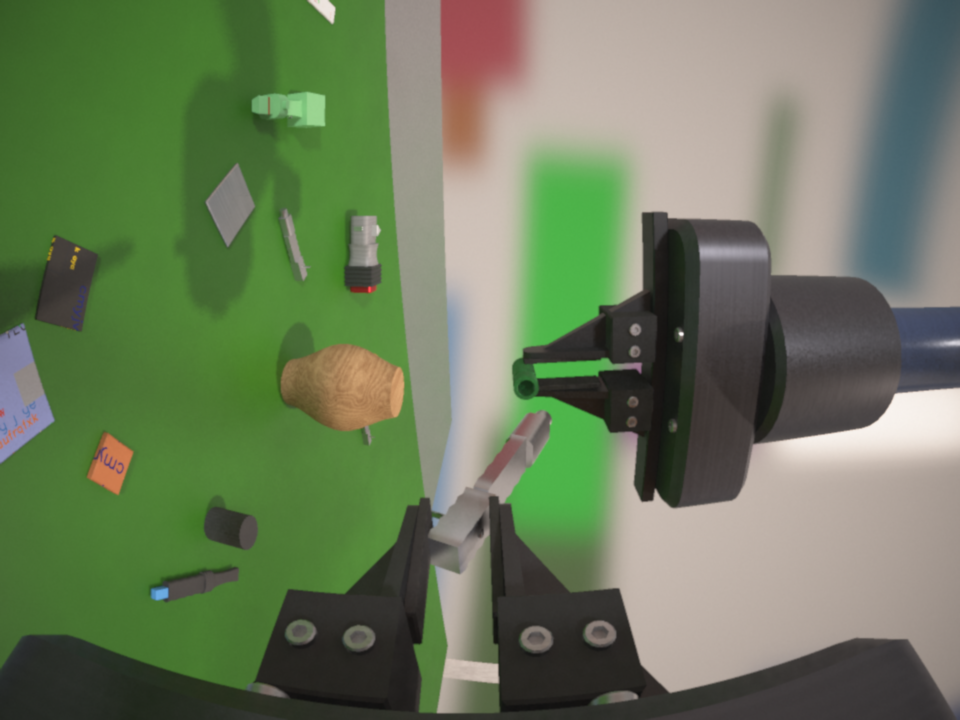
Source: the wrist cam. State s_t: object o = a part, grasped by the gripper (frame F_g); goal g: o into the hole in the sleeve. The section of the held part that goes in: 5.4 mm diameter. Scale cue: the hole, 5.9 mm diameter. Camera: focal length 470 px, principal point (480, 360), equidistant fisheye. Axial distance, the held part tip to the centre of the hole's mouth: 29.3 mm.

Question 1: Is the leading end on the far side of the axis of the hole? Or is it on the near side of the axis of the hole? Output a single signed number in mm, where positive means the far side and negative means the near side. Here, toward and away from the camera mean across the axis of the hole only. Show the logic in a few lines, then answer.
Leading end at (543, 418), hole at (526, 388)
Gap along the axis ≈ 29.3 mm
Pushed straight in, it lands at (535, 383)
Its miss has a component of 2.7 px to the near side
Scale that way ≈ 2.73 px/mm
Offset = 2.7 / 2.73 = 1.0 mm
Answer: -1.0

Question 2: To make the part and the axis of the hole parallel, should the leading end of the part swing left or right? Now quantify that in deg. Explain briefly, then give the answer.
Leading end at (543, 418)
50 mm back along its center line: (463, 529)
If it were straight, that would be at (565, 523)
The difference has a component of 103.5 px left
At about 5.12 px/mm, that's 103.5 / 5.12 = 20.2 mm
Its tail end leans asin(20.2 / 50) = 24° that way, so its leading end points right
Answer: left, 24°

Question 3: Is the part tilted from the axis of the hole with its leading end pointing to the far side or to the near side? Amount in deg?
near side, 1°
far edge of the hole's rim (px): (527, 396)
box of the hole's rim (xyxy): [517, 380, 534, 396]
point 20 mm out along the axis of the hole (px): (529, 410)
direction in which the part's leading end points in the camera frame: [0.43, -0.35, 0.83]
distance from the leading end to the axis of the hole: 3.7 mm
